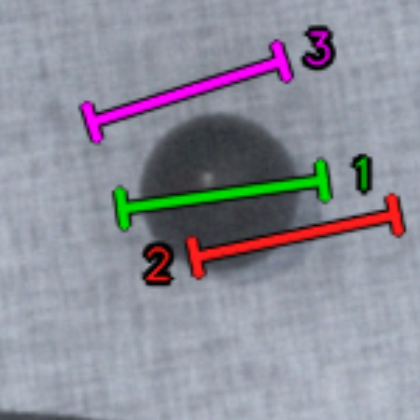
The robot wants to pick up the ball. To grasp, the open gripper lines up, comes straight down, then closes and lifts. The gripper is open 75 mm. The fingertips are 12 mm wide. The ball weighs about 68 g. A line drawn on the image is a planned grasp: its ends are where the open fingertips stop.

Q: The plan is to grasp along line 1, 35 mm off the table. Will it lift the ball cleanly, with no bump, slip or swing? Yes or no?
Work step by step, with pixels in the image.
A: Open fingertips: (122, 208) and (322, 180)
Way in: clear.
The fingers overlap it by 25 mm from their tips.
Width at the pads: 57 mm
Once gripped, the pads press on it about 10° from head-on.
Weight: about 68 g
Center of mass: (219, 193), 2 mm horizontally from the middle of where it's gripped
The pads can hold that.
Answer: Yes
